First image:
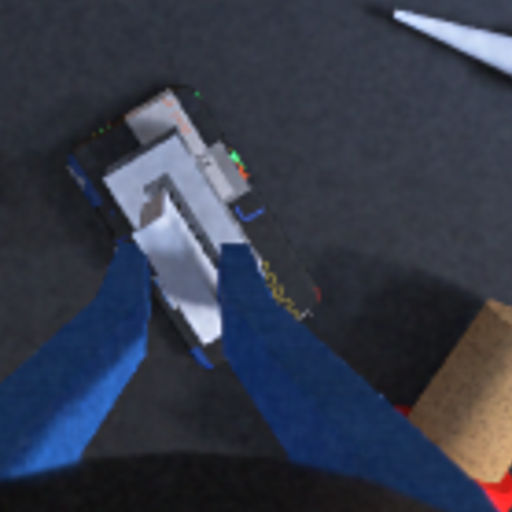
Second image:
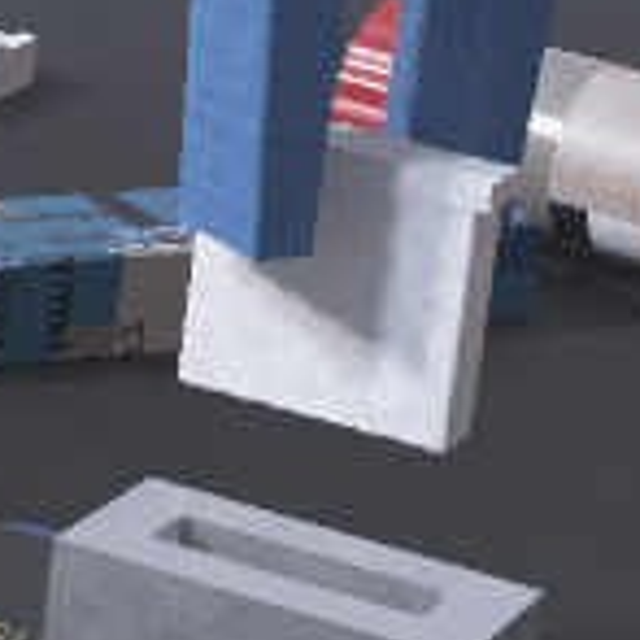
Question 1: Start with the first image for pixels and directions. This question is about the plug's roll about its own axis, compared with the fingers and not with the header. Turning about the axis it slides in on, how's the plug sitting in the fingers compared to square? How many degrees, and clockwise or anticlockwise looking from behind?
32 degrees anticlockwise

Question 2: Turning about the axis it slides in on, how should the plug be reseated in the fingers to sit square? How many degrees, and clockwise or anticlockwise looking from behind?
32 degrees clockwise
